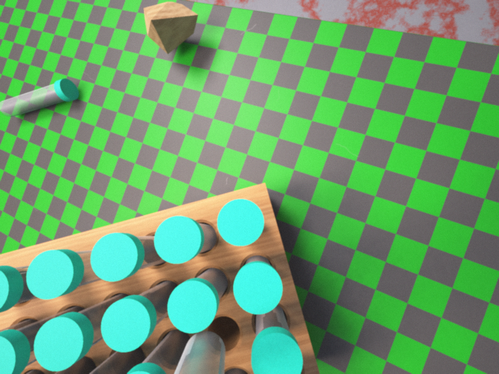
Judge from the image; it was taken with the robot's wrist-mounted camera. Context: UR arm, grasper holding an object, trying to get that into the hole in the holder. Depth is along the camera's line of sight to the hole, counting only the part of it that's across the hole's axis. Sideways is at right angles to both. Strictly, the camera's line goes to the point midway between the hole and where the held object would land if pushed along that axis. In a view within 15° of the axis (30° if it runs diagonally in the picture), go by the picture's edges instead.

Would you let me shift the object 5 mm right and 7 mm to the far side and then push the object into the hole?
Not yet. Swing the object's tail end 5° left and 2° to the far side, pivoting on its tip. Then make that move, and push it straight in.
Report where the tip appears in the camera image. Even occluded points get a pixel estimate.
(205, 351)
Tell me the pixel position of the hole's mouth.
(223, 334)
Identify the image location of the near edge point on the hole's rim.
(229, 318)
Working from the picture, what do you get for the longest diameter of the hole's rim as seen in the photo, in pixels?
36 px
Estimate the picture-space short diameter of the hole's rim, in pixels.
33 px
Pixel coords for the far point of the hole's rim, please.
(216, 351)
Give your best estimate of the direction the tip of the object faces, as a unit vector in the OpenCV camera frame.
[-0.06, 0.18, 0.98]
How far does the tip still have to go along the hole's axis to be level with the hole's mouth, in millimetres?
44 mm
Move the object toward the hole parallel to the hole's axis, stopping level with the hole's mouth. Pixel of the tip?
(219, 320)
